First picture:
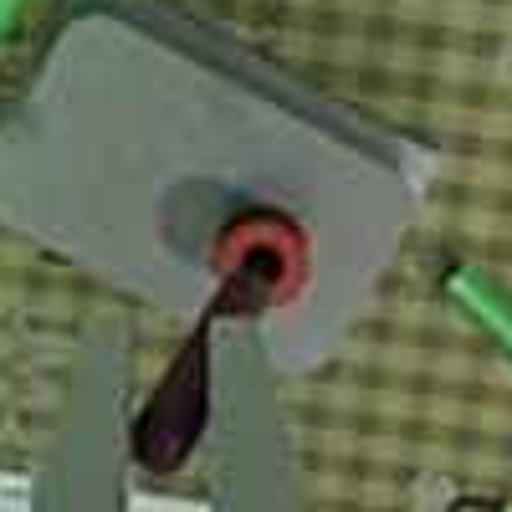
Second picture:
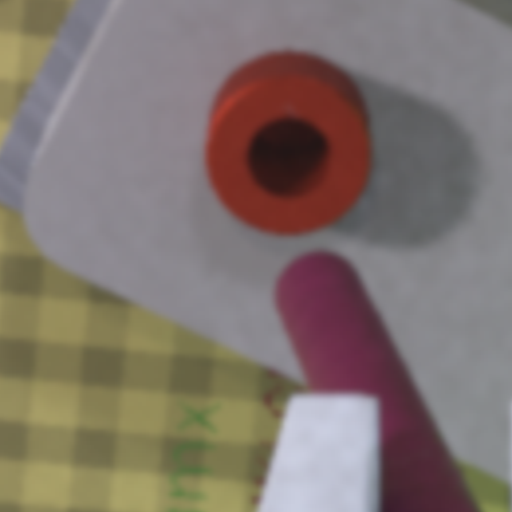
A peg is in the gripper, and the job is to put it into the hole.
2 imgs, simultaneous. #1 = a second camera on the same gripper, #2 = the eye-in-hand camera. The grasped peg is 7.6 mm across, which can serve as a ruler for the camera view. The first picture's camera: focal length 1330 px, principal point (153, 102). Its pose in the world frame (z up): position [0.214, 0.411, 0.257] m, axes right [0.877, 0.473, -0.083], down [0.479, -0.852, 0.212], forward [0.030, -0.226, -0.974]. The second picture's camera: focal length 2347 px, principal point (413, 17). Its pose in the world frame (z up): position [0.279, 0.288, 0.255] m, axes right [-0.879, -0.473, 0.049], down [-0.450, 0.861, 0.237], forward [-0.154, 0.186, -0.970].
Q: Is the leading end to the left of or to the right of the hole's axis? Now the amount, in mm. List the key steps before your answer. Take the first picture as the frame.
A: Leading end at (246, 290), hole at (261, 266)
Gap along the axis ≈ 23.4 mm
Pushed straight in, it lands at (248, 240)
Its miss has a component of 14.0 px to the left
Scale that way ≈ 6.02 px/mm
Offset = 14.0 / 6.02 = 2.3 mm
So: Left, 2.3 mm
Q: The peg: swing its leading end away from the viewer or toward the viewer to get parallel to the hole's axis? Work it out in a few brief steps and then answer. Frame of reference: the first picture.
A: Leading end at (246, 290)
50 mm back along its center line: (167, 427)
If it were straight, that would be at (239, 445)
The difference has a component of 12.0 px toward the viewer
At about 8.18 px/mm, that's 12.0 / 8.18 = 1.5 mm
Its tail end leans asin(1.5 / 50) = 2° that way, so its leading end points away from the viewer
So: Toward
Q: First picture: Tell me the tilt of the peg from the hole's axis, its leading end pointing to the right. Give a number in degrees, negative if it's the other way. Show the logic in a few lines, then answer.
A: Leading end at (246, 290)
50 mm back along its center line: (167, 427)
If it were straight, that would be at (239, 445)
The difference has a component of 72.4 px to the left
At about 8.86 px/mm, that's 72.4 / 8.86 = 8.2 mm
Its tail end leans asin(8.2 / 50) = 9° that way, so its leading end points to the right
So: +9
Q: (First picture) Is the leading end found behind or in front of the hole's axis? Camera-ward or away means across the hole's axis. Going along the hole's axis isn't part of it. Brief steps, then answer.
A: The first picture: leading end at (246, 290), hole at (261, 266)
The second picture: leading end at (316, 288), hole at (289, 157)
Let g be the gap along the axis, d the offset away from the first picture's camera, and s the offset to the right in the first picture
s ≈ -2.3 mm
In the first picture it looks 3.6 mm out along the axis: 0.33 g + 0.94 d + 0.01 s = 3.6
In the second picture it looks 11.0 mm out along the axis: 0.29 g - 0.96 d + 0.01 s = 11.0
Solving: g = 23.5 mm, d = -4.4 mm
So: In front
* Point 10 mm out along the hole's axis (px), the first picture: (261, 286)
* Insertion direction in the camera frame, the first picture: [0.08, -0.21, 0.97]
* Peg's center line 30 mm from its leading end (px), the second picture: (388, 442)
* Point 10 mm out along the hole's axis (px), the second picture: (288, 190)
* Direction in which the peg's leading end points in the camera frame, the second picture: [-0.21, -0.26, 0.94]
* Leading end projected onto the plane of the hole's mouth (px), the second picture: (314, 201)
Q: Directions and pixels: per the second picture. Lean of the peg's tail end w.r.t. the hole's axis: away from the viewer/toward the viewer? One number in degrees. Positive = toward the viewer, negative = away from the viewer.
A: -2
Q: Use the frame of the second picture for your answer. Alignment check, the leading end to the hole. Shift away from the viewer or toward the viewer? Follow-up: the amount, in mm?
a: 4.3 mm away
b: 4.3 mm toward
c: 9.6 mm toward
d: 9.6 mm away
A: b
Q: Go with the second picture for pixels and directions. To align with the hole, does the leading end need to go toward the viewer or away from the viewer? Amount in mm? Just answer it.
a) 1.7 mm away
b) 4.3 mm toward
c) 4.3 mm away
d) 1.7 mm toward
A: b
